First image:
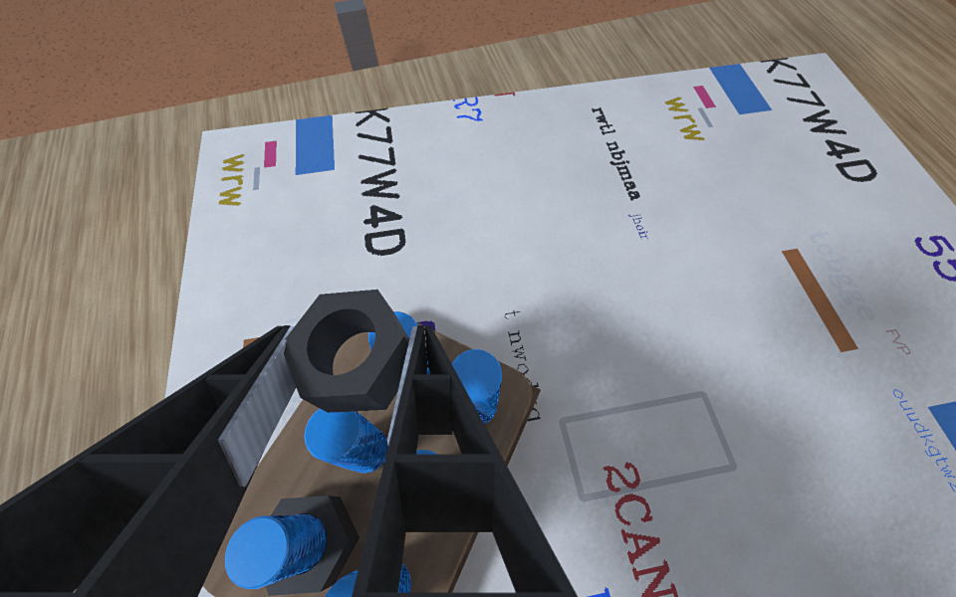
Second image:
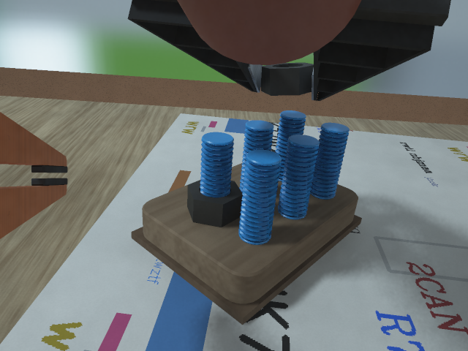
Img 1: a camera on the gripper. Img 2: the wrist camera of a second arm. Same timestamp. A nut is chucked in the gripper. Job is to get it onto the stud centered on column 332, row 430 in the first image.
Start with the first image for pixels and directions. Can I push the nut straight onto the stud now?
No. Tilt the nut's back end 8.2 degrees right and 2.2 degrees down in the image, pivoting on its leading end. Move the nut 10.7 mm left and 14.6 mm down in the image. Then push it straight on.
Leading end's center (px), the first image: (363, 361)
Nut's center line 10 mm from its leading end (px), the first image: (347, 346)
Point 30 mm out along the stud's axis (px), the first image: (288, 407)
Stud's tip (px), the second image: (259, 124)
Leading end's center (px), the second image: (287, 91)
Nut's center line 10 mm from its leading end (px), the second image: (287, 72)
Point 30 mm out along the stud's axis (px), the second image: (266, 67)
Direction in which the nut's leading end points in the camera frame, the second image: [0.06, 0.92, 0.38]
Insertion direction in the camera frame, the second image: [-0.07, 0.89, 0.45]
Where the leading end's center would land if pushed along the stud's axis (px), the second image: (283, 119)
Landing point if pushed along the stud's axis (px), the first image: (376, 378)
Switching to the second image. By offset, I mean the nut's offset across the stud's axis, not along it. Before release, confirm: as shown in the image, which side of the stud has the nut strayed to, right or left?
Right
